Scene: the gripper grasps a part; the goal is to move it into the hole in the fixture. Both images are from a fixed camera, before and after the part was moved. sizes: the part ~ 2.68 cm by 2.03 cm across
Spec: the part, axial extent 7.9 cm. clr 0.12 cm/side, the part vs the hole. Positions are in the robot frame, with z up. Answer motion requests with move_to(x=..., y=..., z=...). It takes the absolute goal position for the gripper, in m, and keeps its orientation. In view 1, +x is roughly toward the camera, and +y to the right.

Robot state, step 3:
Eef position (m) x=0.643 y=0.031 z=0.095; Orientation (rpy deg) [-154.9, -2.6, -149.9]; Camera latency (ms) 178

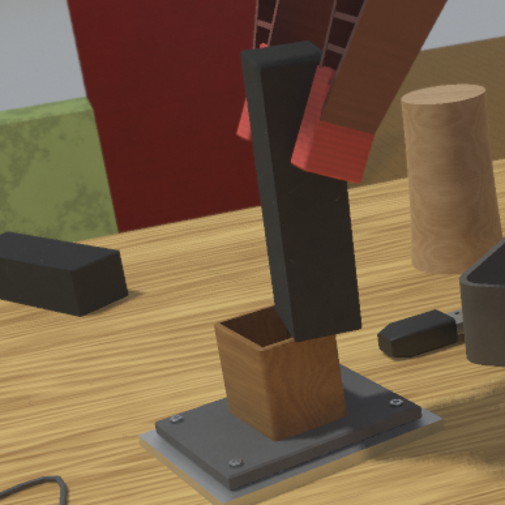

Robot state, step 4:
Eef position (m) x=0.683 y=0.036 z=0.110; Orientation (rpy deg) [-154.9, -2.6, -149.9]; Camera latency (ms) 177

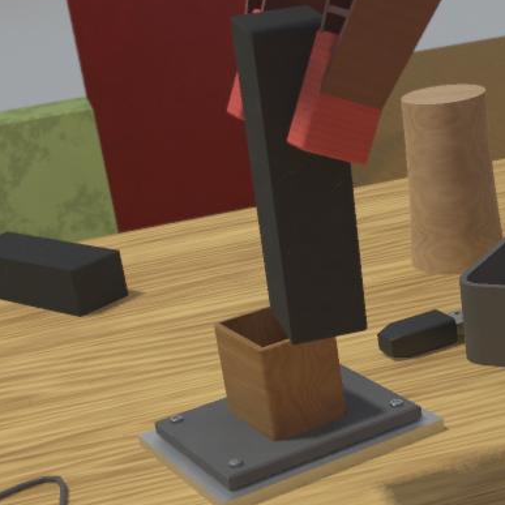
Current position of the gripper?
x=0.683 y=0.036 z=0.110
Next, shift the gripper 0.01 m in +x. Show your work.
Now at x=0.683 y=0.036 z=0.110
Move by x=0.010 y=0.000 z=0.000
x: 0.683 + 0.010 = 0.693
y: 0.036 + 0.000 = 0.036
z: 0.110 + 0.000 = 0.110
So: move_to(x=0.693, y=0.036, z=0.110)
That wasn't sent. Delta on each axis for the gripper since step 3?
x=0.040 y=0.005 z=0.015
